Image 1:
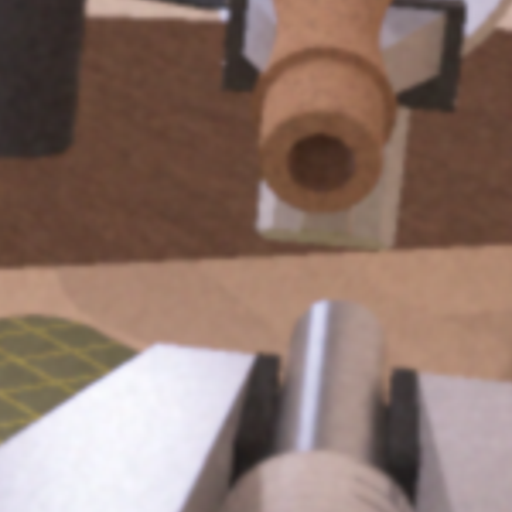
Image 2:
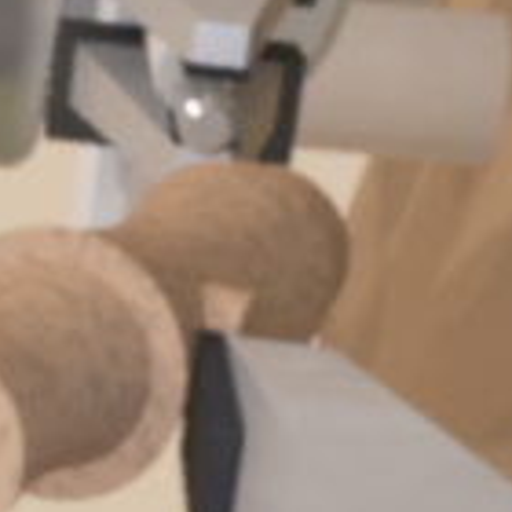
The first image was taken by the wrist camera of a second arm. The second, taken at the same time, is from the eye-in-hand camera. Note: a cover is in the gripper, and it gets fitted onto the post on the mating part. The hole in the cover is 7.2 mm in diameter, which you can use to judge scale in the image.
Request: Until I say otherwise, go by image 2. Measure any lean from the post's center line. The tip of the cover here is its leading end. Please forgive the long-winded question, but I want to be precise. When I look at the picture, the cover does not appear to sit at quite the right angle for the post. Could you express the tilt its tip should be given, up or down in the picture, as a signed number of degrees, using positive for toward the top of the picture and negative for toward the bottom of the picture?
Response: +4.5°
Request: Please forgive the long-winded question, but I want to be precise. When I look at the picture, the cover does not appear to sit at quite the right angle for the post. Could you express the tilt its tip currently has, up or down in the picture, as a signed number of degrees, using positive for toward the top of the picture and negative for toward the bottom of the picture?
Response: -4.5°
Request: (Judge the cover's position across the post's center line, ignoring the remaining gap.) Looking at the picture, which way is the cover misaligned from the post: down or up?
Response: Up
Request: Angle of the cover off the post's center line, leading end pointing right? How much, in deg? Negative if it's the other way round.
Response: 21.5
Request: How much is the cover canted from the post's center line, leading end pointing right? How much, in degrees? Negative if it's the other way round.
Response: 21.5
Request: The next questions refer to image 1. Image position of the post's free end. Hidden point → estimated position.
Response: (338, 342)
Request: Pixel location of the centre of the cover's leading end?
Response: (320, 163)
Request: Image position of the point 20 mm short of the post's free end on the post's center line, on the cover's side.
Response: (346, 272)
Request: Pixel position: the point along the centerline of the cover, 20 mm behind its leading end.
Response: (326, 66)
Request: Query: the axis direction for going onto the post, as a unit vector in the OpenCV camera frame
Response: [-0.08, 0.32, -0.95]
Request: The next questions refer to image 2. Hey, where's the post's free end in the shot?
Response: (209, 128)
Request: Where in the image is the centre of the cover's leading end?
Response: (265, 249)
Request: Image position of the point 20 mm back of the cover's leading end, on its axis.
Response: (178, 296)
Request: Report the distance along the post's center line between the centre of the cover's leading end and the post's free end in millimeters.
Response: 65 mm
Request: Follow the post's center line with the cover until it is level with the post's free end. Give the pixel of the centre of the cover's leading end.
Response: (214, 94)
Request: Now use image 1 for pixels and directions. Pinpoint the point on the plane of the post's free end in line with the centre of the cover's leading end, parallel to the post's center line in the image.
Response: (283, 336)
